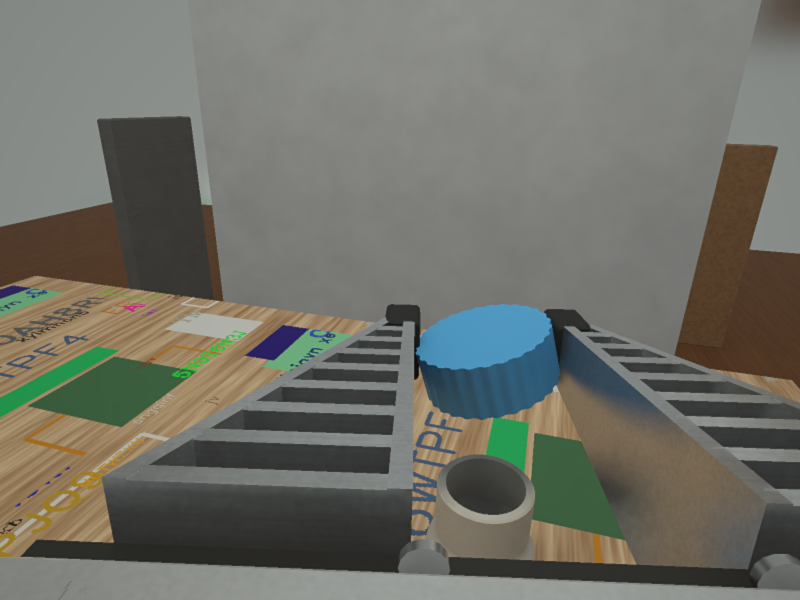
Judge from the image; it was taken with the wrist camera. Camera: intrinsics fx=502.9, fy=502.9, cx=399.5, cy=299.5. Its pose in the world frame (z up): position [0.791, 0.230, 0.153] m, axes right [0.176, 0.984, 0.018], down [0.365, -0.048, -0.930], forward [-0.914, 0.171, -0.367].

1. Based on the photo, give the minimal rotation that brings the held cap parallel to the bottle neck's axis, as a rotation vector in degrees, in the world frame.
[-16, 4, 0]
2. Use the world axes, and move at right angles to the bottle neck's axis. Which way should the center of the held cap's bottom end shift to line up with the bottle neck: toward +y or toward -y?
-y
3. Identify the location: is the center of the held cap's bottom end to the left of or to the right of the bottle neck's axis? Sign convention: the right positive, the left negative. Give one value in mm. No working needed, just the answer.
-1.1
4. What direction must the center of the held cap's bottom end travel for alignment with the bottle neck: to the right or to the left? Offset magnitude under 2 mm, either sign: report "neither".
neither
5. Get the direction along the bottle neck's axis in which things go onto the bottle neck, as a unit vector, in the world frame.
[0.00, 0.00, -1.00]
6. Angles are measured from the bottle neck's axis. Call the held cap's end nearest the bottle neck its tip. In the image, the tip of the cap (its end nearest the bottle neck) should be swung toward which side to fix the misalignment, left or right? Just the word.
left
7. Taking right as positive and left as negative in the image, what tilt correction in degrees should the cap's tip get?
-15.8°
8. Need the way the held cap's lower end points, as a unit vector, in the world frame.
[0.07, 0.27, -0.96]
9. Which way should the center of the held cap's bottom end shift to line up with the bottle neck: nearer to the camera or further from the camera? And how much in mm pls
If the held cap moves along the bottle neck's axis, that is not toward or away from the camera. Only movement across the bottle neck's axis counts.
Nearer, 4.4 mm
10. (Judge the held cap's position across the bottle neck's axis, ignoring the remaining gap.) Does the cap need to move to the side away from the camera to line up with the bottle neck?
No
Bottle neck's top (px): (485, 484)
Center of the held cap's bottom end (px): (491, 379)
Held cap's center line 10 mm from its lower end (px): (483, 345)
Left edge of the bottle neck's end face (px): (439, 476)
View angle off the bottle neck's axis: 49.1°
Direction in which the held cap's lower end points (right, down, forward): [0.26, 0.91, 0.34]
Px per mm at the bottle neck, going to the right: 3.8
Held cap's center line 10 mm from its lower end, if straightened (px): (495, 344)
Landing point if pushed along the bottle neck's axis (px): (482, 473)
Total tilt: 16.0°
